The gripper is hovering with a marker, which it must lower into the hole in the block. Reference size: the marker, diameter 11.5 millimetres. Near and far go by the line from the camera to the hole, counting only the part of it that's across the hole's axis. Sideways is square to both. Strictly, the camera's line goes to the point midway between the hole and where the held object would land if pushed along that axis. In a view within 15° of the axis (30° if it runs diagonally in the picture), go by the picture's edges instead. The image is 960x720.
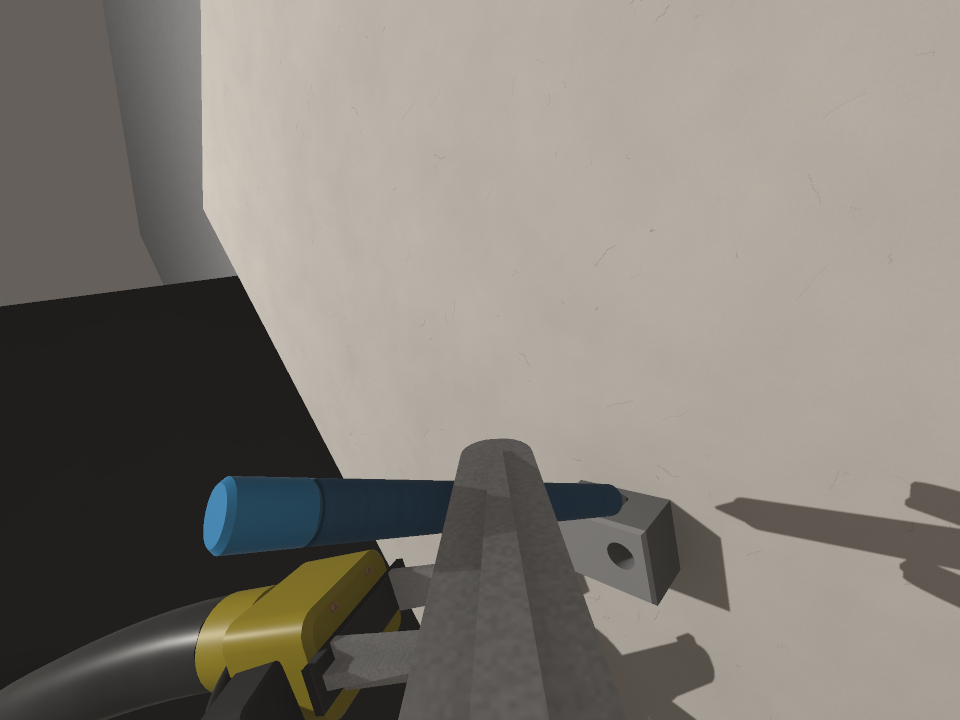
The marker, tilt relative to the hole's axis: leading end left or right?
Right
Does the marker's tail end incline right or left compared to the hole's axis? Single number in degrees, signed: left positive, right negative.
14.4
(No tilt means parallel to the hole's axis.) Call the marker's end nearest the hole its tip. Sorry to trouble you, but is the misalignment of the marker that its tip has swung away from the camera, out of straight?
Yes
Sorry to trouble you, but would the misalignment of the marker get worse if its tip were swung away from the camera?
Yes
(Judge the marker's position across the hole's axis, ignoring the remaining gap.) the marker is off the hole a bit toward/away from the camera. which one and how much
toward, 30 mm
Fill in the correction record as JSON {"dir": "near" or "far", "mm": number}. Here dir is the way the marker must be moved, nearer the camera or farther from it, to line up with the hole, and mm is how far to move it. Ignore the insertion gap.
{"dir": "far", "mm": 30}
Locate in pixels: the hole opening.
[620, 556]
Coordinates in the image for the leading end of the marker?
[626, 499]
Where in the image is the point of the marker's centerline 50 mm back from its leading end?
[560, 501]
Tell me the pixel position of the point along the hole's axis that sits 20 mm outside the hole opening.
[597, 585]
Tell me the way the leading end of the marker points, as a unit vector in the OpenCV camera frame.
[0.67, 0.22, 0.70]
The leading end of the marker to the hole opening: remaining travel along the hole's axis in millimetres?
3 mm
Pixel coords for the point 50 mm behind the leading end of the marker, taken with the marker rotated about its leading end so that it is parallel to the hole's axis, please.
[554, 576]
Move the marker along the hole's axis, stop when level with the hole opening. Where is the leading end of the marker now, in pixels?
[629, 495]
